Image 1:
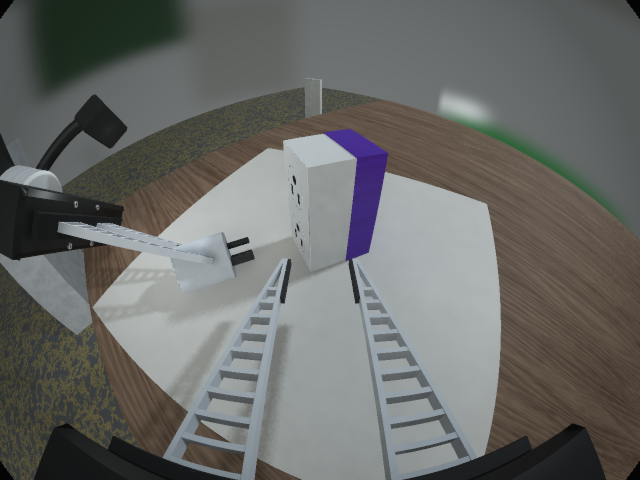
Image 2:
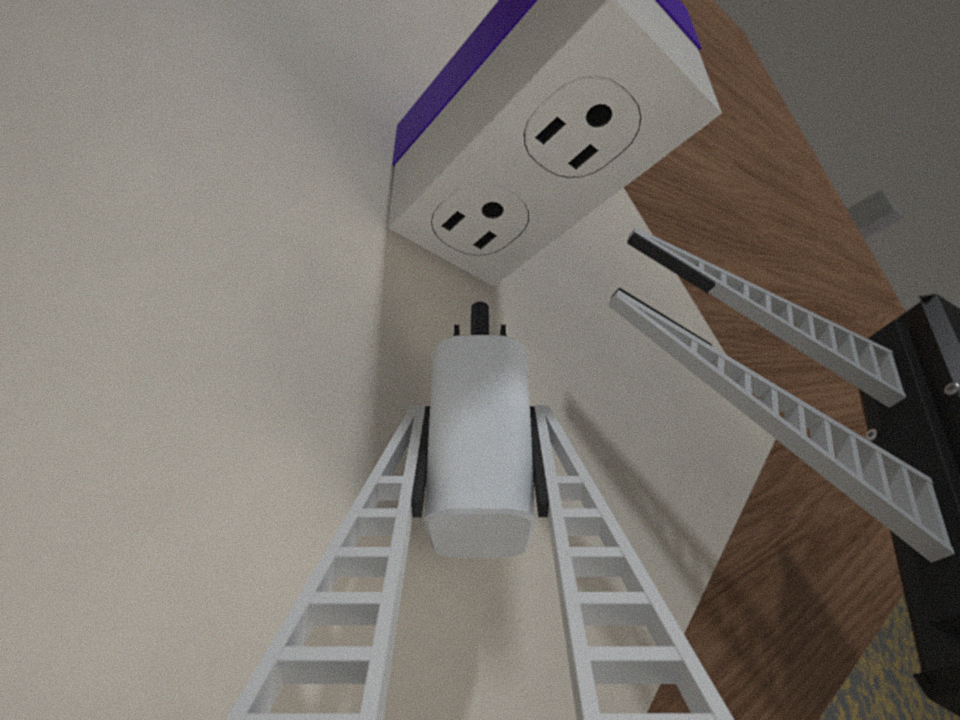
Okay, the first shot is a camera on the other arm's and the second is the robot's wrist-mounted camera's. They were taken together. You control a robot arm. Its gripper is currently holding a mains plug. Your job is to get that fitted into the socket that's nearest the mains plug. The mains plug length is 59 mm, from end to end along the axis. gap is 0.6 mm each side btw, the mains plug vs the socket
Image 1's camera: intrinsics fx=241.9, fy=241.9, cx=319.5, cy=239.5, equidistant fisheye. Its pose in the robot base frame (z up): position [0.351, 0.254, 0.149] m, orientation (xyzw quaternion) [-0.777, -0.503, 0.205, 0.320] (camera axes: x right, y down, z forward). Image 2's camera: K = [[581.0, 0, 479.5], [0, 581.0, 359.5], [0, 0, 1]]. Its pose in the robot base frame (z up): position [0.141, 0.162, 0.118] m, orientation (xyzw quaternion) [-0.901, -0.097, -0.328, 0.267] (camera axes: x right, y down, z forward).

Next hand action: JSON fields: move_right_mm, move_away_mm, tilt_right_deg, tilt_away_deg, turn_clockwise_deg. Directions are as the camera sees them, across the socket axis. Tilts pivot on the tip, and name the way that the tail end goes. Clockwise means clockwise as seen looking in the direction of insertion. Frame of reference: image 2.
{"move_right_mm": 0.0, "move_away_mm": 0.2, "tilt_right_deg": 0, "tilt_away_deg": 0, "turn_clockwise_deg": 40}
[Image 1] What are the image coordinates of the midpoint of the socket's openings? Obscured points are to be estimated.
(298, 233)
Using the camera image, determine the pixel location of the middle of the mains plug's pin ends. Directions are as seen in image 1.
(251, 247)
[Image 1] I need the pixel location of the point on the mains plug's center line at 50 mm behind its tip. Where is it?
(188, 267)
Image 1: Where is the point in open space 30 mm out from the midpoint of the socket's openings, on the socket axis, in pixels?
(260, 244)
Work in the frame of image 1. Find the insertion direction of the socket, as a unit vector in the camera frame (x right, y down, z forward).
[0.91, -0.29, 0.29]
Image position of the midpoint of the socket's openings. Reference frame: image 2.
(479, 221)
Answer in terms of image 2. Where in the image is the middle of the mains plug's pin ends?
(480, 319)
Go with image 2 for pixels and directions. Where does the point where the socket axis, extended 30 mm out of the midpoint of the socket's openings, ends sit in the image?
(479, 298)
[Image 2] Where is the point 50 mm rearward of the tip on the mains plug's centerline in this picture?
(480, 497)
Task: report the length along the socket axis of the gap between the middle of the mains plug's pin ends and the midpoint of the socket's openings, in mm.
37.5 mm
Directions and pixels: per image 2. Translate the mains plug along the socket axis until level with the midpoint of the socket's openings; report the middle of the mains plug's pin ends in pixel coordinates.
(480, 221)
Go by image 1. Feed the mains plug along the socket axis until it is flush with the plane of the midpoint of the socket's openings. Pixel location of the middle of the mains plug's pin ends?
(298, 232)
